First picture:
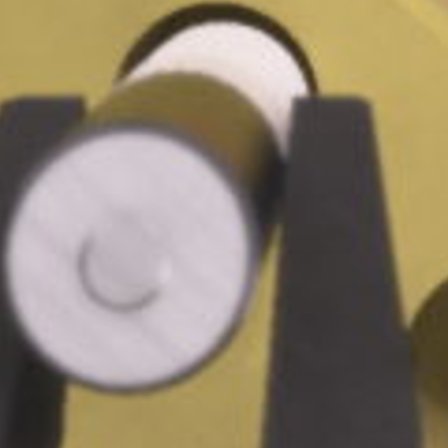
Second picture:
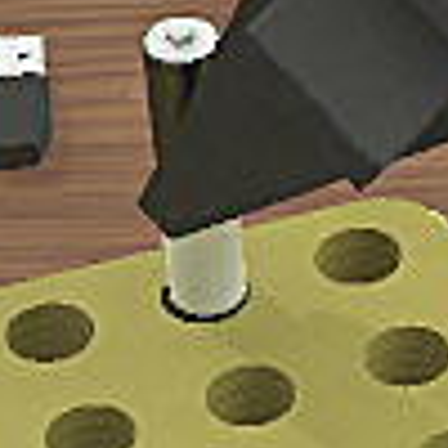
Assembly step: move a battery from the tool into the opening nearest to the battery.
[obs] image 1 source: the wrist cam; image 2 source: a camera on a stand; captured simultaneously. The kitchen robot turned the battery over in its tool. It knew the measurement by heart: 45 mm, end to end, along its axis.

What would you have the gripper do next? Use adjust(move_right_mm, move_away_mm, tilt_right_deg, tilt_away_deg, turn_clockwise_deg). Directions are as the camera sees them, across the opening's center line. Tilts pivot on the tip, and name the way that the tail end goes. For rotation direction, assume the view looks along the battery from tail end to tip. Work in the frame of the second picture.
adjust(-0.4, -0.1, 0, 0, 0)
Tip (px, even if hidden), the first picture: (221, 115)
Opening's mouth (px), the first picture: (215, 110)
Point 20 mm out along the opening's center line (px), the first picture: (180, 161)
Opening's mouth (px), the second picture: (205, 294)
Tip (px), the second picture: (208, 292)
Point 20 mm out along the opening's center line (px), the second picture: (193, 182)
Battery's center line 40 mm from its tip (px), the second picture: (183, 63)
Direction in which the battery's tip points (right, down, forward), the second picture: [0.03, 0.72, 0.69]
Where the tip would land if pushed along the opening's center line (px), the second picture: (208, 293)
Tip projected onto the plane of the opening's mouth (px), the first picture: (221, 115)
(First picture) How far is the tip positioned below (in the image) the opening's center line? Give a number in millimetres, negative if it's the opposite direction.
0.3
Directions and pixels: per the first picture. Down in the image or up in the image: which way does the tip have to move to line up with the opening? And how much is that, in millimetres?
Up, 0.3 mm
